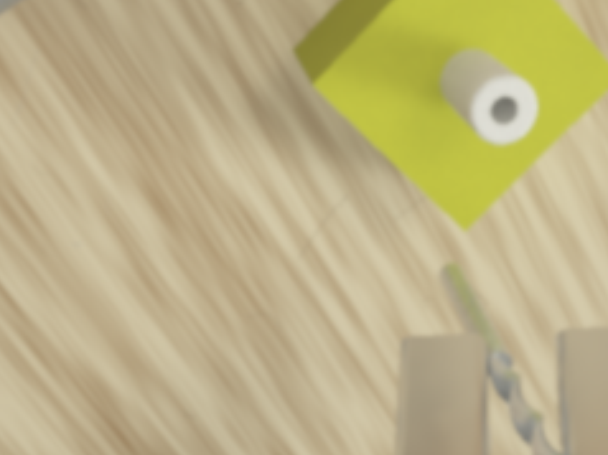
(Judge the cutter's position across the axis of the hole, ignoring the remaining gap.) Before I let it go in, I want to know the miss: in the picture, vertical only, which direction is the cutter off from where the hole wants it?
Down
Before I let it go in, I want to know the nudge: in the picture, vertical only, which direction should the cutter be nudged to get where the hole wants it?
Up
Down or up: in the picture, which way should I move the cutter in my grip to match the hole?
up
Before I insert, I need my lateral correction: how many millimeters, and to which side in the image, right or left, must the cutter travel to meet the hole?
6.9 mm, right
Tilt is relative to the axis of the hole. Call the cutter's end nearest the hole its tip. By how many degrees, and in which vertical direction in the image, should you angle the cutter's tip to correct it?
3° down
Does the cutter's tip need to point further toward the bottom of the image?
Yes
